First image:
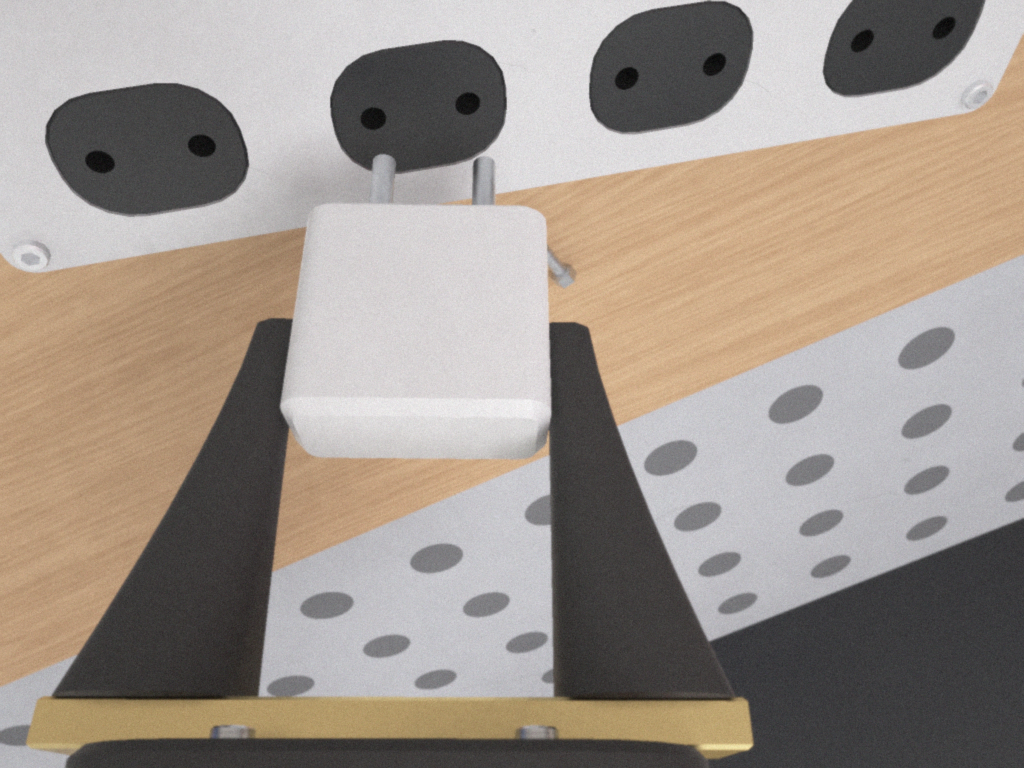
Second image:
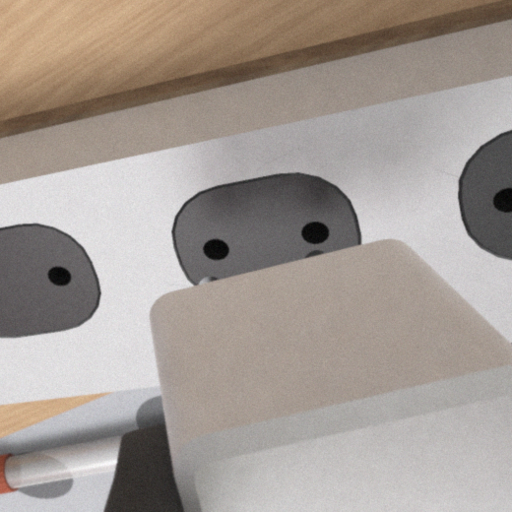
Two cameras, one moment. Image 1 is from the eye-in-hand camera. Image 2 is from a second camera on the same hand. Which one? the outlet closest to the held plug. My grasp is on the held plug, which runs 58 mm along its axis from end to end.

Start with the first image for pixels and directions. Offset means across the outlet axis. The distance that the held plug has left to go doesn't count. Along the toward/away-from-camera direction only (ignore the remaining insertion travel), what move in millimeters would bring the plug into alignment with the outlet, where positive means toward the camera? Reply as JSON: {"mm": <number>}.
{"mm": 2.4}

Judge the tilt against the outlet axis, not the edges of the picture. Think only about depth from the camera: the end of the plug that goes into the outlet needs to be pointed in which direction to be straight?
Away from the camera

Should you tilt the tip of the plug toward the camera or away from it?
away

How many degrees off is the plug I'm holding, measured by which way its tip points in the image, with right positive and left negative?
14°

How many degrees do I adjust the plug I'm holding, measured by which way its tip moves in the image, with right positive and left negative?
-14°

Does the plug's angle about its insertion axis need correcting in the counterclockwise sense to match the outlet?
Yes.

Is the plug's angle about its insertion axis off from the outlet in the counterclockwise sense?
No.
